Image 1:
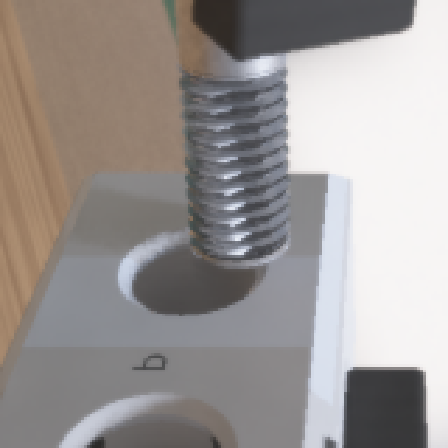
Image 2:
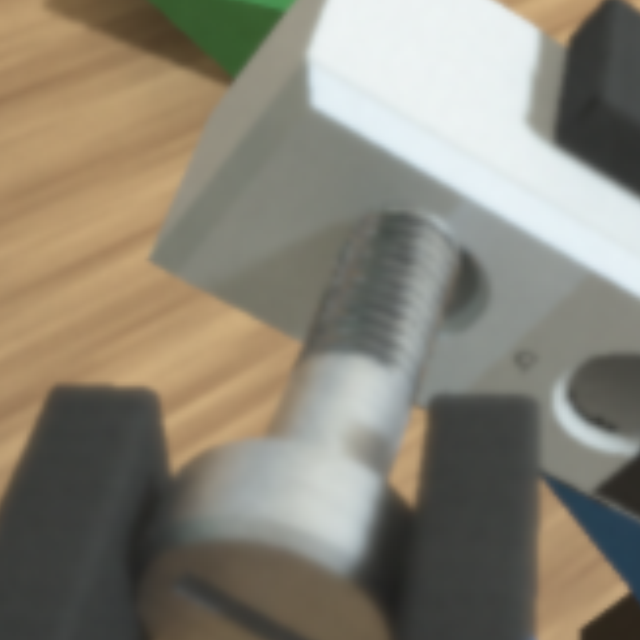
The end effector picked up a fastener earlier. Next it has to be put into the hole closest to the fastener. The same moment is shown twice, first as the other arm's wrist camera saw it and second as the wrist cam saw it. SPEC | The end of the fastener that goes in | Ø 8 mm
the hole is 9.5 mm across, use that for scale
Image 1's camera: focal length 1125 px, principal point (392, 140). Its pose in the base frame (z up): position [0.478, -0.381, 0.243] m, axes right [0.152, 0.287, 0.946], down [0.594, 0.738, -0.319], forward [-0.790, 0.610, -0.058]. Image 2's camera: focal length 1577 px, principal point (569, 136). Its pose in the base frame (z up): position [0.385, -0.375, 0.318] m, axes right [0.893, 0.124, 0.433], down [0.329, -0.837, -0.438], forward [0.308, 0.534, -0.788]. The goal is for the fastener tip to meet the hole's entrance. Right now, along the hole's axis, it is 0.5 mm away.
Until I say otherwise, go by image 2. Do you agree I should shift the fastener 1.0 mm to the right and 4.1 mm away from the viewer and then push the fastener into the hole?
No. Tilt the fastener's rear end 5° to the right and 3° away from the viewer, pivoting on its tip. Then make that move, and push it straight in.
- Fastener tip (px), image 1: (241, 244)
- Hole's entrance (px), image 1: (193, 268)
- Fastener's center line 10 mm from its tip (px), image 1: (236, 127)
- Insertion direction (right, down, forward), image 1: [0.00, 0.86, 0.51]
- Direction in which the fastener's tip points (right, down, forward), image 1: [-0.02, 0.91, 0.42]
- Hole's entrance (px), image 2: (411, 285)
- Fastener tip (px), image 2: (406, 246)
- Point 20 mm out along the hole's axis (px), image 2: (359, 510)
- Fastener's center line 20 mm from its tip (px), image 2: (328, 454)
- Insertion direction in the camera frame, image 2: [0.08, -0.62, 0.78]
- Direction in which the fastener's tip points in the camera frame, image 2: [0.15, -0.56, 0.82]
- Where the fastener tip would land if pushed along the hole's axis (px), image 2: (407, 241)
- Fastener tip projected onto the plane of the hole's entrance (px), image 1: (241, 249)
